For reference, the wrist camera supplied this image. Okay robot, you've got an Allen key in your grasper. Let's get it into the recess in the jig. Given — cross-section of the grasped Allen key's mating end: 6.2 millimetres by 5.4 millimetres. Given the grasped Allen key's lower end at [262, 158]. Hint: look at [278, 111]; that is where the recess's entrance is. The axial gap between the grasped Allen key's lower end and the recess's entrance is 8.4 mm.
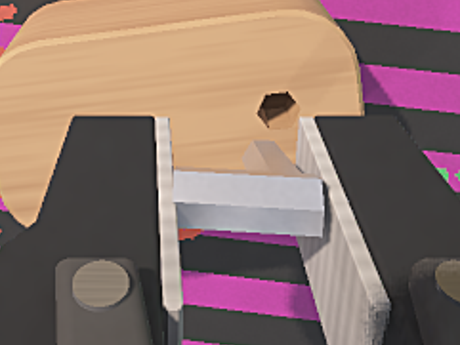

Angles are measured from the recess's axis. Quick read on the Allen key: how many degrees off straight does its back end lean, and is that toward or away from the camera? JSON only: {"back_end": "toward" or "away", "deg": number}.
{"back_end": "toward", "deg": 21}

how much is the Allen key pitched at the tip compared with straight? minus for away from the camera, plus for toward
-21°

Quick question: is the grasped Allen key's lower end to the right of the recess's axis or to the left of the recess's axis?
Left

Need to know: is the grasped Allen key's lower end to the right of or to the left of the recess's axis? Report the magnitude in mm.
Left, 4.4 mm

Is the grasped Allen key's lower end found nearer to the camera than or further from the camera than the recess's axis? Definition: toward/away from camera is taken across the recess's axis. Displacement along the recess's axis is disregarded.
Further

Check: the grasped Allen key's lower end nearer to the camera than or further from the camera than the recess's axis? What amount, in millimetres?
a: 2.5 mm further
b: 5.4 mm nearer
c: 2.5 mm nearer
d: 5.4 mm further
a

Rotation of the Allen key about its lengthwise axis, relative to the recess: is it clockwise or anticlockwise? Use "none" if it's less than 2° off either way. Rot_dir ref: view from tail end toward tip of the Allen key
Clockwise

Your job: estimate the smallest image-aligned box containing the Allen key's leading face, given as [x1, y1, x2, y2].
[242, 139, 282, 178]

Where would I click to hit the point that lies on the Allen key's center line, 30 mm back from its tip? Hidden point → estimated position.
[284, 197]

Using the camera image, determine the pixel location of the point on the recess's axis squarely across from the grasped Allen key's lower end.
[287, 136]

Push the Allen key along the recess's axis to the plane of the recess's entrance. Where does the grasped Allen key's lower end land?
[256, 132]

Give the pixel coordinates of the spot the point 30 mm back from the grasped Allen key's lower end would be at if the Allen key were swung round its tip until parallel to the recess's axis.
[298, 303]

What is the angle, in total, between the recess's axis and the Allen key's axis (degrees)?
21°
